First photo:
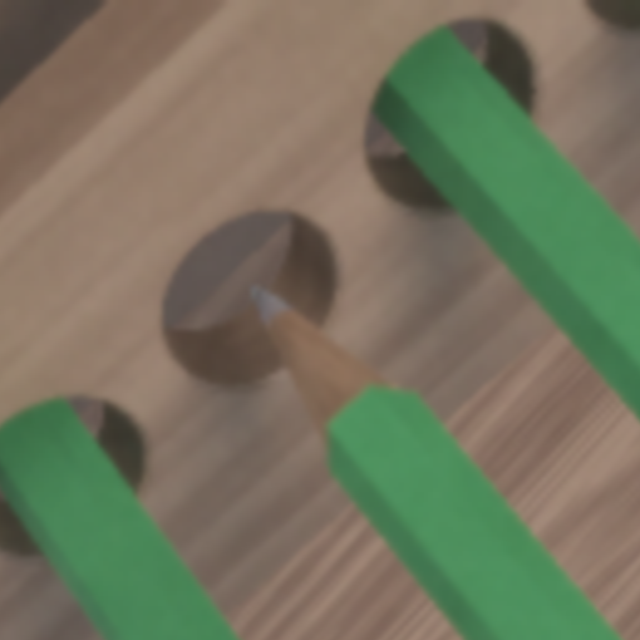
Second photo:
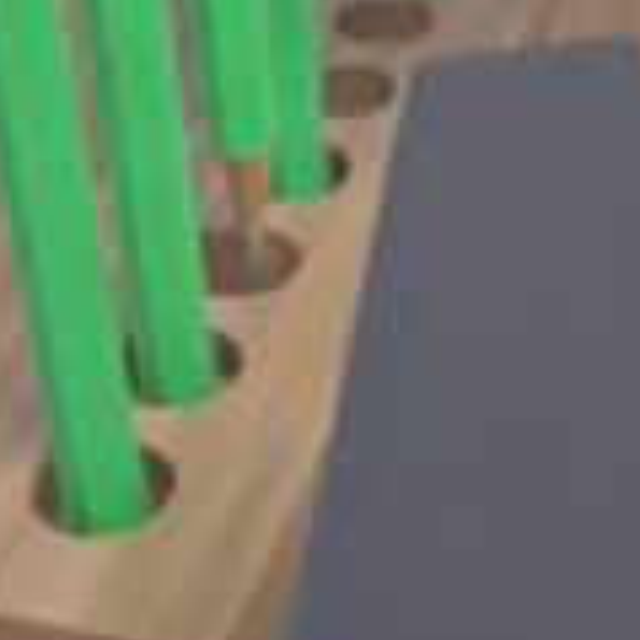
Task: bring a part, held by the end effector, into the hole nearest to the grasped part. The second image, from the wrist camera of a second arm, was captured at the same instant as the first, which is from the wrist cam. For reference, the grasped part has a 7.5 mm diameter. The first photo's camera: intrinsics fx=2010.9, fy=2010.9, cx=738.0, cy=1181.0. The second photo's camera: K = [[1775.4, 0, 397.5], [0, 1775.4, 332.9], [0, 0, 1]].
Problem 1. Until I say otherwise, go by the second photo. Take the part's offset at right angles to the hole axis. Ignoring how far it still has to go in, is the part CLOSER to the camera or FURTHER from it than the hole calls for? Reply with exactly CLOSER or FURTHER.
CLOSER

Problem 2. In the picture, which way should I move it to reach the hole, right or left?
left

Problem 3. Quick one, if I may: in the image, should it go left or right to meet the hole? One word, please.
left

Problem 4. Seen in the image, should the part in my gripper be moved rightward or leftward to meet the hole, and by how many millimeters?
Leftward, 1.7 mm
